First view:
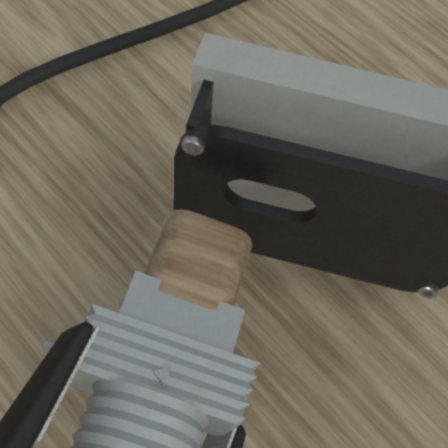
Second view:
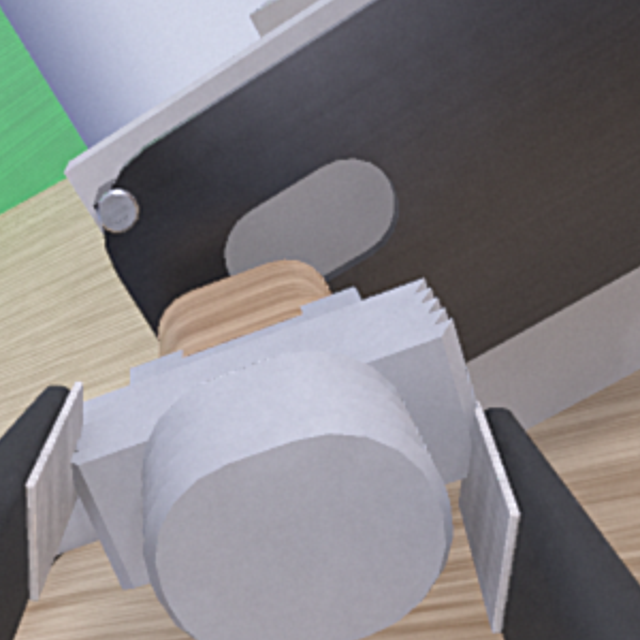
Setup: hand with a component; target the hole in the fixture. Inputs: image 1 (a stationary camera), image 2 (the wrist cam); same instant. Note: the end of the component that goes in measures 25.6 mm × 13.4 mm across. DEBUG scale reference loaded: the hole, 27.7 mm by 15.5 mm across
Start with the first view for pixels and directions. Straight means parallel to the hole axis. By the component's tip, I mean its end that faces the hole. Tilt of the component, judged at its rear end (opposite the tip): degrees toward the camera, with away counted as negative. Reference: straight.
-5°
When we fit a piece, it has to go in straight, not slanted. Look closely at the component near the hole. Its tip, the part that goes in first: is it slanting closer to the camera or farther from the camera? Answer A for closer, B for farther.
A
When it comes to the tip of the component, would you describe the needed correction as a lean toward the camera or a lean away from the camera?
Away
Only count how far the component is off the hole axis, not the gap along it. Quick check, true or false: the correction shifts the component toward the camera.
True
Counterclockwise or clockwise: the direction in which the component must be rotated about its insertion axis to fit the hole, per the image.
counterclockwise
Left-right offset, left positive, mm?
14 mm
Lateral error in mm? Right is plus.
-14 mm
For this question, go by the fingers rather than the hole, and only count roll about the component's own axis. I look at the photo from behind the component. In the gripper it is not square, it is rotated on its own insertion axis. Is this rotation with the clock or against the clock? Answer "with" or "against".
against
